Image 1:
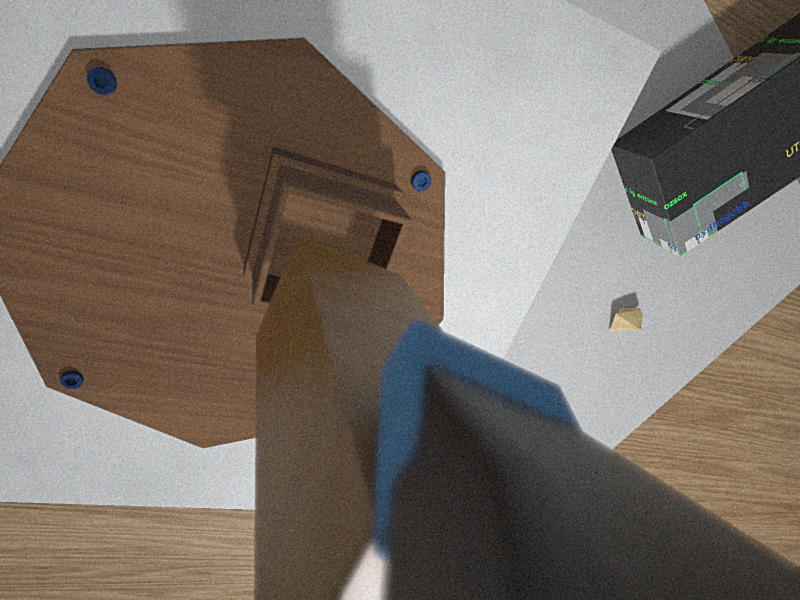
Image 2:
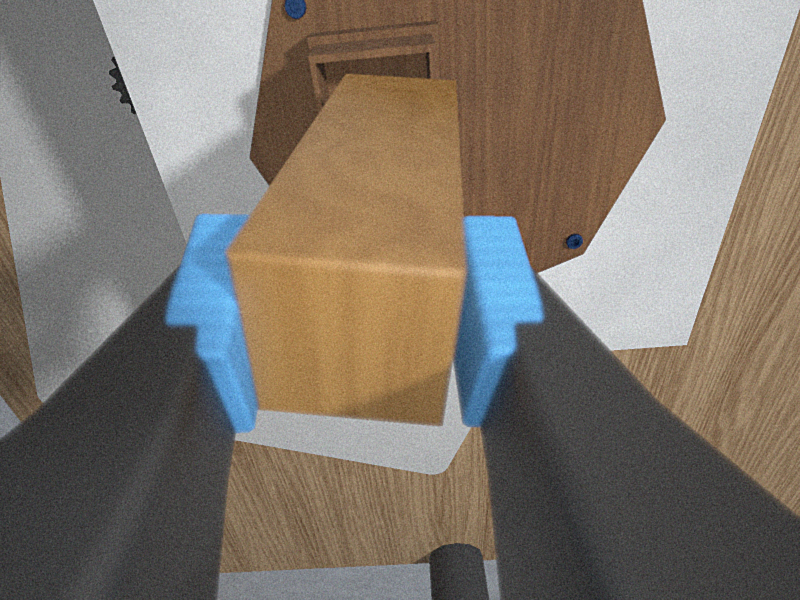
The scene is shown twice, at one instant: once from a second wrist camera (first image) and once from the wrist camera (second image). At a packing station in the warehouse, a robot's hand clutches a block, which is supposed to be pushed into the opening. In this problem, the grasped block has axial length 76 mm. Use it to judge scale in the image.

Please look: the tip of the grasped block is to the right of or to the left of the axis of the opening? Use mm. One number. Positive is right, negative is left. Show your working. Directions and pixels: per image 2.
Leading end at x=398, y=131, opening at x=378, y=116
Gap along the axis ≈ 11.8 mm
Pushed straight in, it lands at x=398, y=117
Its miss has a component of 19.9 px right
Scale that way ≈ 3.88 px/mm
Offset = 19.9 / 3.88 = 5.1 mm
Answer: 5.1
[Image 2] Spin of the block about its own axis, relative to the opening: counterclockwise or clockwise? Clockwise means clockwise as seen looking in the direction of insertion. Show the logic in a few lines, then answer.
Across its leading end, its midline runs from x=350, y=128 to x=447, y=134
Matched to the opening, that would run from x=350, y=134 to x=448, y=128
So it's rolled about 7° clockwise
Answer: Clockwise
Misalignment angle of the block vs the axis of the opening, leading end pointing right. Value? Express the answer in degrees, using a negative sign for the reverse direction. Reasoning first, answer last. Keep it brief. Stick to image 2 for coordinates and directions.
Leading end at x=398, y=131
50 mm back along its center line: x=373, y=237
If it were straight, that would be at x=403, y=228
The difference has a component of 29.7 px left
At about 6.38 px/mm, that's 29.7 / 6.38 = 4.7 mm
Its back end leans asin(4.7 / 50) = 5° that way, so its leading end points right
Answer: 5
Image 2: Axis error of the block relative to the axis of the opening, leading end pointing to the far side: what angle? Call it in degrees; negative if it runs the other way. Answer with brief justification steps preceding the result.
If it were straight, the block would be seen about 17° from end-on
It's seen about 19° from end-on
Its back end leans 19 - 17 = 2° to the far side, so its leading end points to the near side
Answer: -2
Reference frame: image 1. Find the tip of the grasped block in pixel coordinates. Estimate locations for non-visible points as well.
x=329, y=303
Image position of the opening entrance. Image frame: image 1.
x=331, y=262
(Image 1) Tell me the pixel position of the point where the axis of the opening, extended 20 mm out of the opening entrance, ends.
x=344, y=302
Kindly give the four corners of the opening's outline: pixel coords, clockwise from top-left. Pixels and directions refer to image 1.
x=288, y=192, x=403, y=224, x=367, y=321, x=260, y=301
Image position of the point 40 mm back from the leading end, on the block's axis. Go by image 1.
x=362, y=407
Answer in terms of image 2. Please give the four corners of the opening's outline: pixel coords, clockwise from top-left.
x=314, y=63, x=429, y=51, x=434, y=164, x=333, y=173
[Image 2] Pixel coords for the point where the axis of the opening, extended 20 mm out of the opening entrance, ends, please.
x=376, y=141
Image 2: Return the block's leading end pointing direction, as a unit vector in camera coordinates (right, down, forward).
[0.08, -0.61, 0.79]
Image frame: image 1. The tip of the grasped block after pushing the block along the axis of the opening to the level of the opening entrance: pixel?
x=322, y=280
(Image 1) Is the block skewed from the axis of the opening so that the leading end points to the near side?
No
